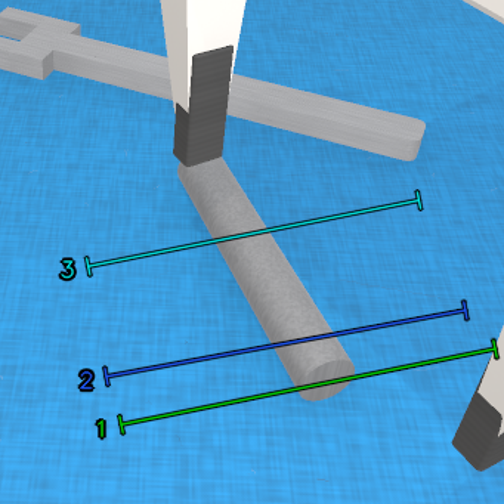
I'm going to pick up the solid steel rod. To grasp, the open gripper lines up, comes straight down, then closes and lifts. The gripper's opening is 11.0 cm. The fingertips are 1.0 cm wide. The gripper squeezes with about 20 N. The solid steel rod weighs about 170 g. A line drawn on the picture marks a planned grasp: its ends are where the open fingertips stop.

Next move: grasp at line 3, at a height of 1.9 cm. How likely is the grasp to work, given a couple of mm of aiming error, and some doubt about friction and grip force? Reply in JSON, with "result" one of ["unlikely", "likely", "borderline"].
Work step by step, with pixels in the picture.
Open fingertips: [88, 266] and [418, 200]
Way in: clear.
Between the pads: nothing. They close 0.3 cm short of it.
Answer: {"result": "unlikely"}
